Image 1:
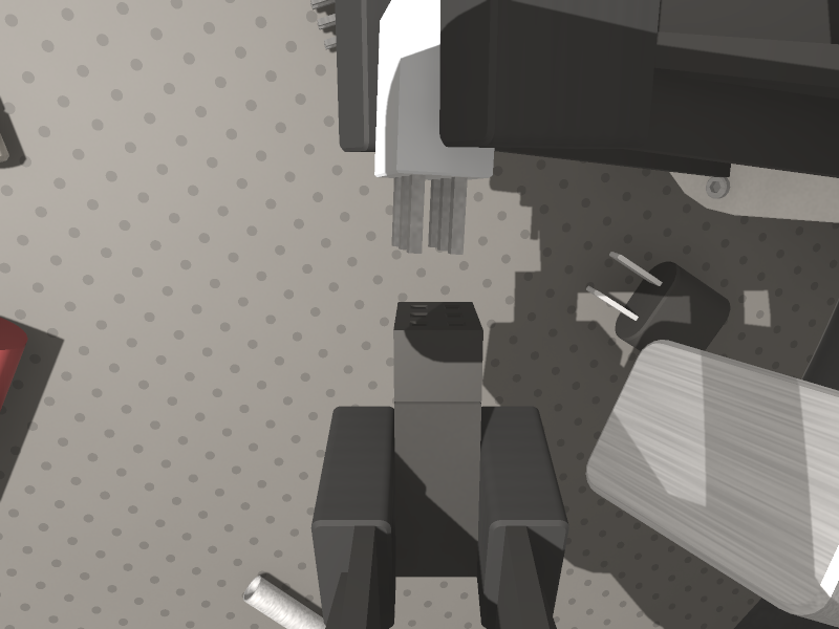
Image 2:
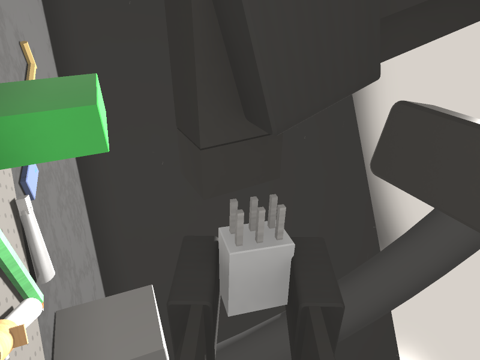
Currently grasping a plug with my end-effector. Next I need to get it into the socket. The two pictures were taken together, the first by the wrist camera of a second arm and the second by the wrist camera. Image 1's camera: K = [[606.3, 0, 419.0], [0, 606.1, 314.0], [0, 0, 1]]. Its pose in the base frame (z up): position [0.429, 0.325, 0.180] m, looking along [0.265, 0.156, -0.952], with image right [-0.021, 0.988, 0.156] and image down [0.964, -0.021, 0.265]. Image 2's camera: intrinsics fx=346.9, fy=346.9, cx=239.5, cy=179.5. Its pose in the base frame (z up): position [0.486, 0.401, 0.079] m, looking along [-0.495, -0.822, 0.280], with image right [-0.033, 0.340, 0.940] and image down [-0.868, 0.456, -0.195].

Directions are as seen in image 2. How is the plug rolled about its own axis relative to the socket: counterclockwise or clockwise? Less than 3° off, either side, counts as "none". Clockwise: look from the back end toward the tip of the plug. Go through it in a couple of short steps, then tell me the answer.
Across its tip, its midline runs from (233, 206) to (280, 200)
Matched to the socket, that would run from (235, 208) to (278, 198)
So it's rolled about 13° counterclockwise
Final answer: Counterclockwise

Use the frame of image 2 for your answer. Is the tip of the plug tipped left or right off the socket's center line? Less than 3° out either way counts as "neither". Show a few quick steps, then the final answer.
Tip at (257, 203)
20 mm back along its center line: (253, 269)
If it were straight, that would be at (255, 266)
The difference has a component of 2.3 px left
At about 3.81 px/mm, that's 2.3 / 3.81 = 0.6 mm
Its back end leans asin(0.6 / 20) = 2° that way, so its tip points right
Final answer: neither

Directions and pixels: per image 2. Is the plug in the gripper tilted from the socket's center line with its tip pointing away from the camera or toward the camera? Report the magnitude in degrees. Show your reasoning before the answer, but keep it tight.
Tip at (257, 203)
20 mm back along its center line: (253, 269)
If it were straight, that would be at (255, 266)
The difference has a component of 3.7 px toward the camera
At about 2.75 px/mm, that's 3.7 / 2.75 = 1.3 mm
Its back end leans asin(1.3 / 20) = 4° that way, so its tip points away from the camera
Final answer: Away, 4°

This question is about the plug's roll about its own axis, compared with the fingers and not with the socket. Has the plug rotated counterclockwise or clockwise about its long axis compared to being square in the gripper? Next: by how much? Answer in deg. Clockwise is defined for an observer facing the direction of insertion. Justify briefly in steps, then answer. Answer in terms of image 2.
Across its tip, its midline runs from (233, 206) to (280, 200)
Square in the fingers, that would run from (232, 202) to (282, 204)
So it's rolled about 17° clockwise
Final answer: Clockwise, 17°

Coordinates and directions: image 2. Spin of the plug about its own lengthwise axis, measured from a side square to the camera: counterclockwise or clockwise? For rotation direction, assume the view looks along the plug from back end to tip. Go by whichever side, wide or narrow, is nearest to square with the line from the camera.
Clockwise

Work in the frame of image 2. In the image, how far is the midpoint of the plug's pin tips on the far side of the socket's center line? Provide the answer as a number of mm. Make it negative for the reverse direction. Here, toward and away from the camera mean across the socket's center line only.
5.6

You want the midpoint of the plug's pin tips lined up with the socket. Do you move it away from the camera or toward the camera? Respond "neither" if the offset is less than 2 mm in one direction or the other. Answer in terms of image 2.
Toward
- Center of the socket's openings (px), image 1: (436, 314)
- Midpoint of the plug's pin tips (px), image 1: (425, 249)
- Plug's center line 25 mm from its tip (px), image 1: (434, 41)
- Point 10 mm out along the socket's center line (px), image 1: (437, 246)
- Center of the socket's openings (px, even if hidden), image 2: (229, 175)
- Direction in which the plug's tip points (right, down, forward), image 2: [0.03, -0.90, -0.44]
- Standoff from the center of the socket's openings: 10.6 mm
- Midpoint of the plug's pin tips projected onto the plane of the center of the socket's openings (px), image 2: (258, 163)
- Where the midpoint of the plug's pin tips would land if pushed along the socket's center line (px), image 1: (425, 329)

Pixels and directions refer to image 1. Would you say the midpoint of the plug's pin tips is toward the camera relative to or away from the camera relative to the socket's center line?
Toward

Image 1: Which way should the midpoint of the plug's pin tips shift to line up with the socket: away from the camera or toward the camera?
Away
